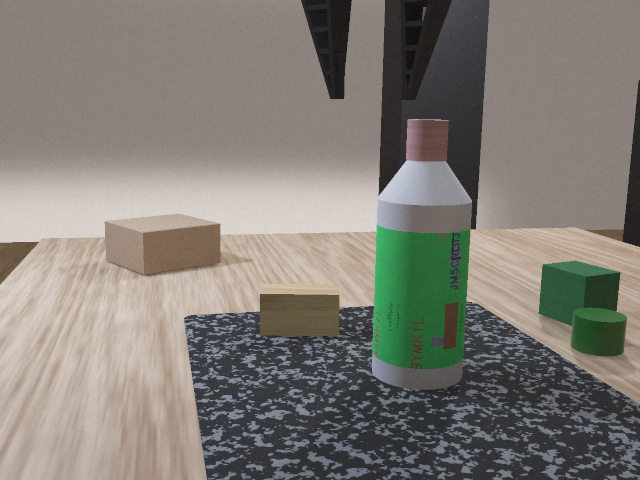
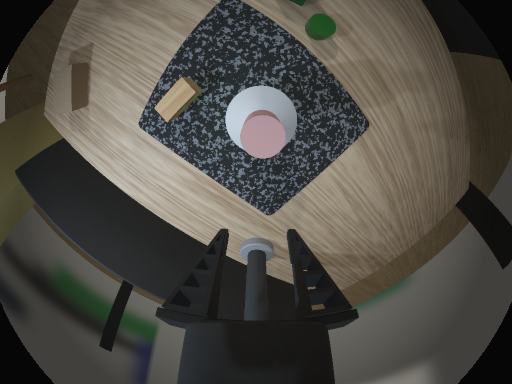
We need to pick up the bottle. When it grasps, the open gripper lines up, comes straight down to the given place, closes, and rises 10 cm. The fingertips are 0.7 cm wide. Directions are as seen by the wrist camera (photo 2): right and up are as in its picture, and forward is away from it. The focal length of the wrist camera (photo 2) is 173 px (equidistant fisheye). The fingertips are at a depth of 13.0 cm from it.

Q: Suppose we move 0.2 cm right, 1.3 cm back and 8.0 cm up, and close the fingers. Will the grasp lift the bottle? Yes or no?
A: Yes

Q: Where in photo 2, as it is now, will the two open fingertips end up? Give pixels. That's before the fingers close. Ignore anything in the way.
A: [229, 123] and [291, 124]

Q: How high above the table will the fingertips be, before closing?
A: 16.1 cm

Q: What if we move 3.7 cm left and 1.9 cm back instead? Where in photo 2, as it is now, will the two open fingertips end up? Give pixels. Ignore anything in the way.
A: [174, 235] and [236, 239]

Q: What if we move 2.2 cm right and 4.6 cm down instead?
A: [256, 284] and [309, 281]

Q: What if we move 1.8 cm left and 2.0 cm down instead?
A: [207, 254] and [263, 256]

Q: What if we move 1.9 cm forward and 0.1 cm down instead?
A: [232, 227] and [283, 228]

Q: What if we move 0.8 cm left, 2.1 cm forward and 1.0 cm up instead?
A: [223, 215] and [274, 215]

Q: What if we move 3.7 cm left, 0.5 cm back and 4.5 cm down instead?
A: [187, 281] and [239, 286]

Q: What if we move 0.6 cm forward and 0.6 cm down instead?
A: [229, 236] and [285, 237]
